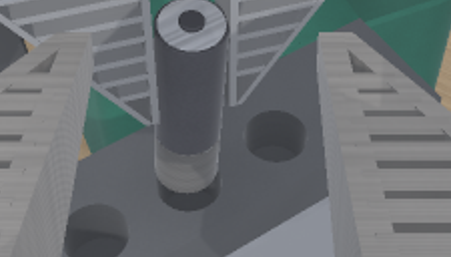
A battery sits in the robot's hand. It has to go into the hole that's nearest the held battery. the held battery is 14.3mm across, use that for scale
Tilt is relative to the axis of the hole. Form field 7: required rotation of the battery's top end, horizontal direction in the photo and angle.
Left, 3°
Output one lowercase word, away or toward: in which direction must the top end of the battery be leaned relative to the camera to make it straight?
away
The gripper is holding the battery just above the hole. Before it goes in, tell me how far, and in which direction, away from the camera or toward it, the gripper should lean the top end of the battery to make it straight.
3 degrees, away from the camera
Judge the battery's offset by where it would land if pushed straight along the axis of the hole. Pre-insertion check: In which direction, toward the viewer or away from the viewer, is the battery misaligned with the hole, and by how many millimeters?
Away from the viewer, 1.0 mm
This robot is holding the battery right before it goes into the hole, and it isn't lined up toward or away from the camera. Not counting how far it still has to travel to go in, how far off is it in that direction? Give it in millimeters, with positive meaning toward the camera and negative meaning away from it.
-1.0 mm
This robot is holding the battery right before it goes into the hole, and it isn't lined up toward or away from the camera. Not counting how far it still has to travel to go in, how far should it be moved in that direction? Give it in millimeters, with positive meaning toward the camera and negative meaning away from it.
+1.0 mm
